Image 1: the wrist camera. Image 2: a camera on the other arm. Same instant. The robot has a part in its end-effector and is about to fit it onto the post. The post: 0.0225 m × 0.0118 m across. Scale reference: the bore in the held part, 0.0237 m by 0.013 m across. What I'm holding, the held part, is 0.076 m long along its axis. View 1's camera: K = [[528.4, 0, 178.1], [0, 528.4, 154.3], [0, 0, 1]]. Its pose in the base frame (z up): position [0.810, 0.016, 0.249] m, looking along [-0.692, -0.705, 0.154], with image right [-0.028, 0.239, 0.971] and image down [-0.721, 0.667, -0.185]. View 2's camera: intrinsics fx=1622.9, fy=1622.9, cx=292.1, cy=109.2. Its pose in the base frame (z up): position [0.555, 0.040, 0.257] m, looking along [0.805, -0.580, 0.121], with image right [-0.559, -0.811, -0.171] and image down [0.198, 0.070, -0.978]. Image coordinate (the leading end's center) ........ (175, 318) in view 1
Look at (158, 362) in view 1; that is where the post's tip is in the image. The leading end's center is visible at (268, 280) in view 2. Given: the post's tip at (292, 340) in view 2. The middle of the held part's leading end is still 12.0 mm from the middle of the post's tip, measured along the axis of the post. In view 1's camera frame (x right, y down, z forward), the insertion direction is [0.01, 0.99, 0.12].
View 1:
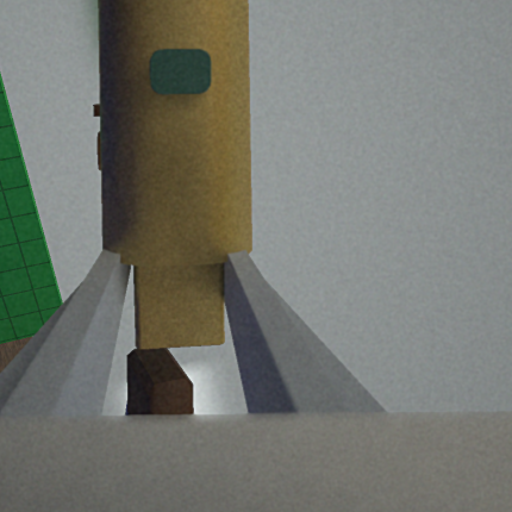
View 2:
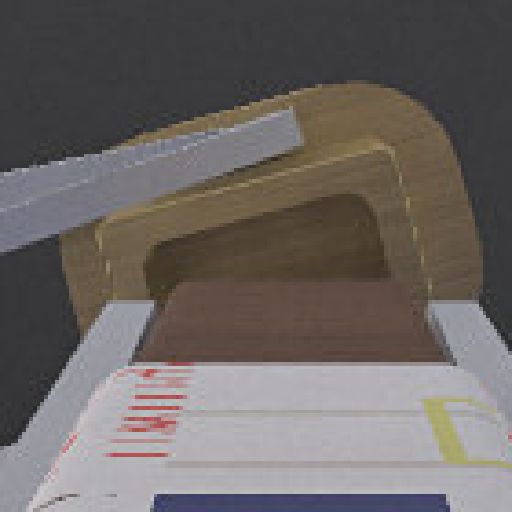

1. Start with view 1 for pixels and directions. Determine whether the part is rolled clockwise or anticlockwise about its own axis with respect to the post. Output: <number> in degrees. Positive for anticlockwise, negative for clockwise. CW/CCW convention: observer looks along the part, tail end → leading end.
-15

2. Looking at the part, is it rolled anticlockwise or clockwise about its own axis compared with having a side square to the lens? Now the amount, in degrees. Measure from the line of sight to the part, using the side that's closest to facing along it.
Anticlockwise, 4°

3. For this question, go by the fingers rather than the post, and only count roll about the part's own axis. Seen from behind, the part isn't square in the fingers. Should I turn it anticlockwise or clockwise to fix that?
clockwise

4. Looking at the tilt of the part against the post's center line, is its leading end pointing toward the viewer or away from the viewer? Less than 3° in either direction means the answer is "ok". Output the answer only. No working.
ok

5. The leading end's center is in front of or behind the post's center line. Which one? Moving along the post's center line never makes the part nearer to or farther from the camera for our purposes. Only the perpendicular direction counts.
In front

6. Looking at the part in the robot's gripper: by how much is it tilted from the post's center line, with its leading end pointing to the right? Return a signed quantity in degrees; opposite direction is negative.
0

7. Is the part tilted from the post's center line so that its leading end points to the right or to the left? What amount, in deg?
0°
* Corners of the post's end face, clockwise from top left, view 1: (133, 348), (161, 343), (185, 377), (154, 384)
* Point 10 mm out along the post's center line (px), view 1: (157, 324)
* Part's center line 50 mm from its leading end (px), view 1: (171, 117)
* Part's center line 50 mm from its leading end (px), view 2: (274, 228)
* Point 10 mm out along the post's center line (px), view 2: (292, 322)
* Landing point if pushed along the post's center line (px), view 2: (266, 298)
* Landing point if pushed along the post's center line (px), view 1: (175, 364)
